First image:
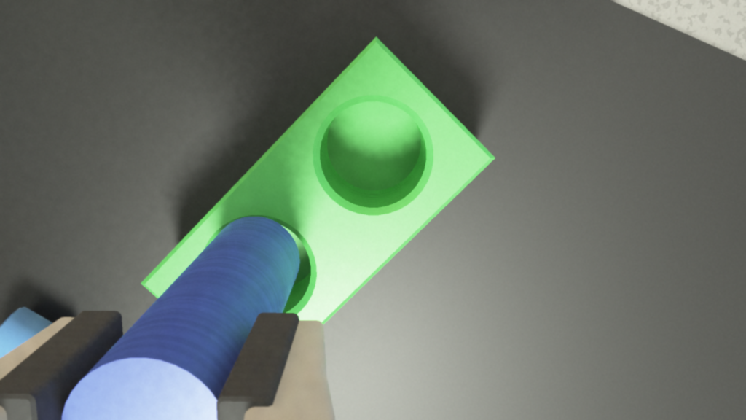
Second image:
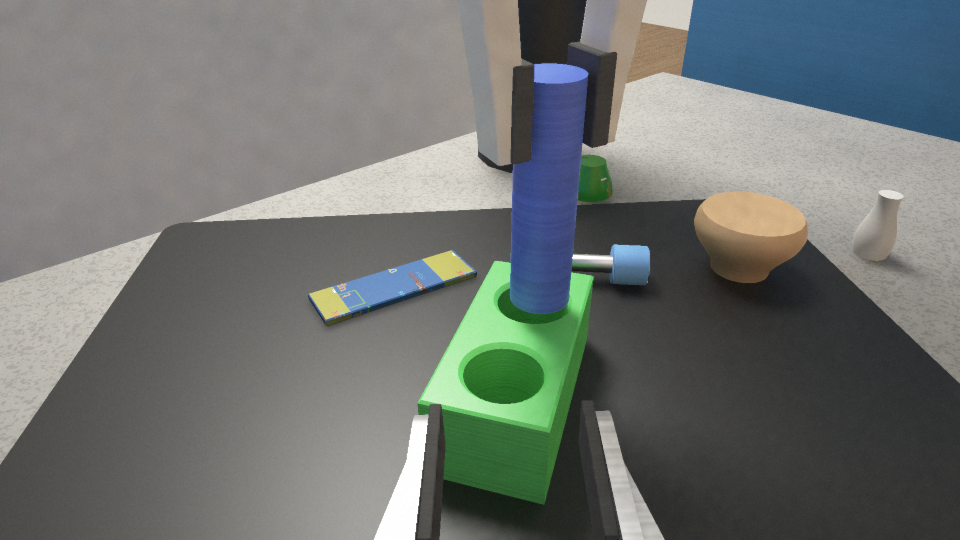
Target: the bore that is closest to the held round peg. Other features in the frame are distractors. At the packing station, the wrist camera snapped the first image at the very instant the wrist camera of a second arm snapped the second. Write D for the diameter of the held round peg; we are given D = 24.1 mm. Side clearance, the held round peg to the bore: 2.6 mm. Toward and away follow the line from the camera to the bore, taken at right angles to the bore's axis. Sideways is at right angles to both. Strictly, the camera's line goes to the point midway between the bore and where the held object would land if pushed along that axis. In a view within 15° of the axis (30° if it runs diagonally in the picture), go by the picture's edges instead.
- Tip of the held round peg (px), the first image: (255, 259)
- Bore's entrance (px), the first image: (258, 271)
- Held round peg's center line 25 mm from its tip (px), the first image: (237, 288)
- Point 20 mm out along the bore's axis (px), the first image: (245, 295)
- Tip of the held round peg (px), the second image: (539, 296)
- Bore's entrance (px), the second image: (532, 299)
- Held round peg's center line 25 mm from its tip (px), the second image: (542, 243)
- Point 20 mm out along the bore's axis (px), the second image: (534, 259)
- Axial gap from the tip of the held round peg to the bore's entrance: 5.1 mm
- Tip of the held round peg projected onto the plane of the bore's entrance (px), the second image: (538, 306)
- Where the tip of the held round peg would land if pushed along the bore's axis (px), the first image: (258, 254)

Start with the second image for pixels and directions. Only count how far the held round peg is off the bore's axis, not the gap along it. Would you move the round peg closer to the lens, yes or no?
No

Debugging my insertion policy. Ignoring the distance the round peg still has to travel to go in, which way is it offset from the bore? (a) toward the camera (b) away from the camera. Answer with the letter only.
a

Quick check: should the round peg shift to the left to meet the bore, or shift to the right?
It should shift to the left.
